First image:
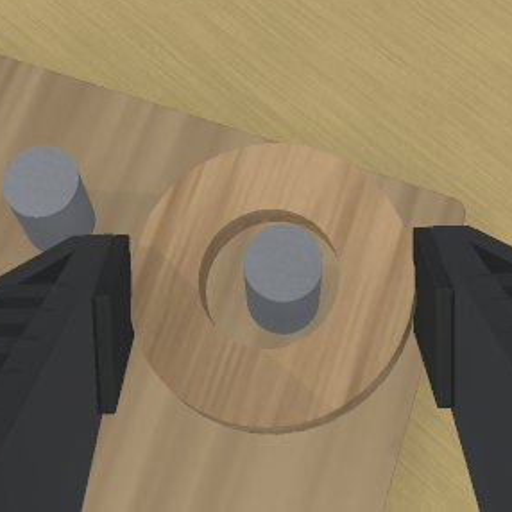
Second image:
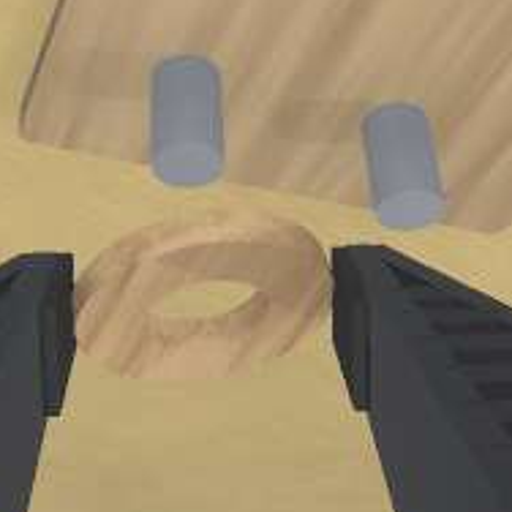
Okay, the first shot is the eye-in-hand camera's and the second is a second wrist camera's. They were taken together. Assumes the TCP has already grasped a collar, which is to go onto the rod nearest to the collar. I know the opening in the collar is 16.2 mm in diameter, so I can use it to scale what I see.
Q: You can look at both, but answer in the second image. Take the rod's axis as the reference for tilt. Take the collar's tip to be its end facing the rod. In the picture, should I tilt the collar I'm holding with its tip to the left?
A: No

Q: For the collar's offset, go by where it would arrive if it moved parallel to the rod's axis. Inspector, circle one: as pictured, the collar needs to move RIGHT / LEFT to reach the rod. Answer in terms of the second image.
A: Left

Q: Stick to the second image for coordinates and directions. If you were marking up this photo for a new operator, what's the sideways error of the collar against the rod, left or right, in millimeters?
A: Right, 1.3 mm

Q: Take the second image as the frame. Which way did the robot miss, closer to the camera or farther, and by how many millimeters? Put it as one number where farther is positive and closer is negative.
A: -12.0 mm

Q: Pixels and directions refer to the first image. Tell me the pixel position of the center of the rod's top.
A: (282, 262)

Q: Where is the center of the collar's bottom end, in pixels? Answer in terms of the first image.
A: (274, 288)

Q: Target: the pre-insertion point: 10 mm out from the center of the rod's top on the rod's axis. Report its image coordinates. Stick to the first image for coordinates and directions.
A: (282, 239)

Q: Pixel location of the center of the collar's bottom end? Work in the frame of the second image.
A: (200, 286)

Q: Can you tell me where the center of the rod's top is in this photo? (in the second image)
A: (188, 166)

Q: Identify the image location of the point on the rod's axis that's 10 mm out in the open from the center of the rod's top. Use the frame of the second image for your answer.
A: (189, 220)

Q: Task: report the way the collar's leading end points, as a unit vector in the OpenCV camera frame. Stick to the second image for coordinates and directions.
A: [-0.15, -0.72, 0.68]

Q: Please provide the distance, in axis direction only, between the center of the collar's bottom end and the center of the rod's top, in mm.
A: 28.5 mm

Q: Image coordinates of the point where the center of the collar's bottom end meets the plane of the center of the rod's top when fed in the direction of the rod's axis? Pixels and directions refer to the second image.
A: (195, 114)

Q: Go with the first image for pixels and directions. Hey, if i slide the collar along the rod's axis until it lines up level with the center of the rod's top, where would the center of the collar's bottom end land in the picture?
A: (275, 347)
